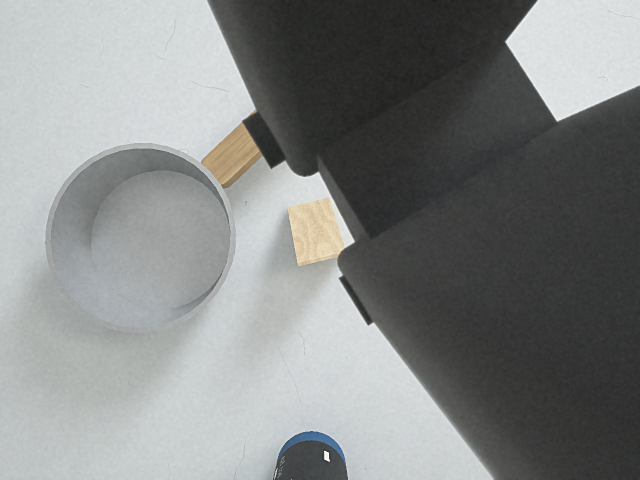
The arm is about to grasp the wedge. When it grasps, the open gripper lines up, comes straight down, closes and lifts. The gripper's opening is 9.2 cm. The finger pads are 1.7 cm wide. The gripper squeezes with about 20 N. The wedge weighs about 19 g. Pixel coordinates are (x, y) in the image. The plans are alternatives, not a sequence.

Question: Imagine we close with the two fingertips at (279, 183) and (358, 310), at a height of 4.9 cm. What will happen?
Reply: The fingers miss it, and close on air.

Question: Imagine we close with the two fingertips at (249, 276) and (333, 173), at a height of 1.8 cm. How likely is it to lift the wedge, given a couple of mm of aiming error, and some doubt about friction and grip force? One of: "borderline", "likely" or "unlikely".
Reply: unlikely
